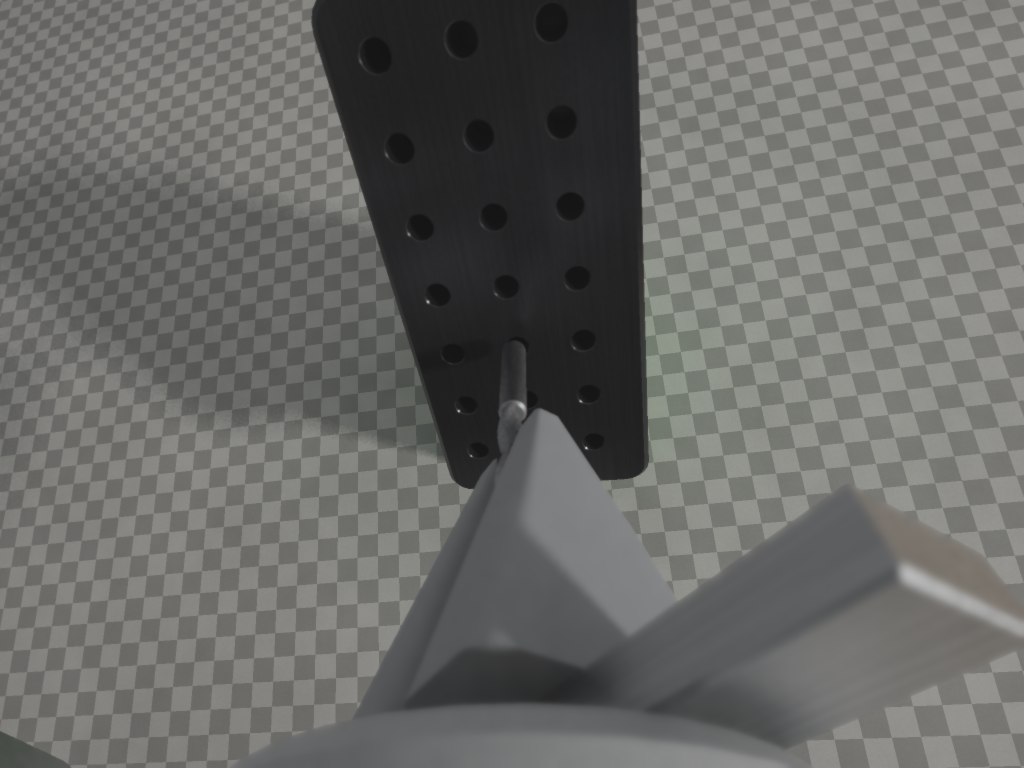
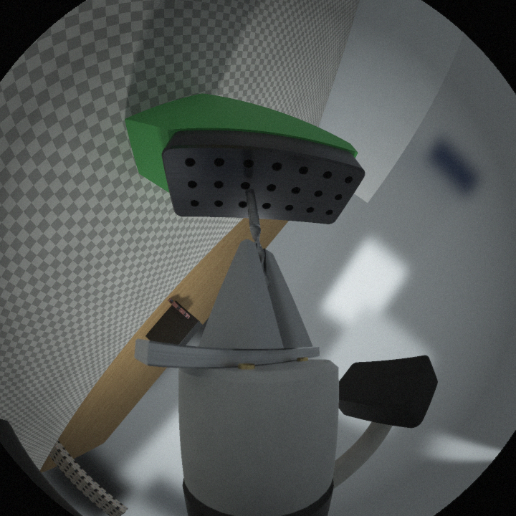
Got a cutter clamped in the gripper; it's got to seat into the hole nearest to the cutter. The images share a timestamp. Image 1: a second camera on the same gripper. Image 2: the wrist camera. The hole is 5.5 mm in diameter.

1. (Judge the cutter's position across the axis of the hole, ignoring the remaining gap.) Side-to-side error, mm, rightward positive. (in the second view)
2 mm
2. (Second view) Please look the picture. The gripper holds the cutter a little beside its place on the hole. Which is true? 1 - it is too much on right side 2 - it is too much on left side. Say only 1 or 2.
1
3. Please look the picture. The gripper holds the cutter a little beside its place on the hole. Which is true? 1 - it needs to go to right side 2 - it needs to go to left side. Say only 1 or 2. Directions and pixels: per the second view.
2
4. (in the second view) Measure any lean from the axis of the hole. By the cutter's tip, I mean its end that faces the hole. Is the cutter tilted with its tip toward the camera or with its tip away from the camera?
It's tilted 4° with its tip toward the camera.
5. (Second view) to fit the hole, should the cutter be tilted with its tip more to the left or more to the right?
right
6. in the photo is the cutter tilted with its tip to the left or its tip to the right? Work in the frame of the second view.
left
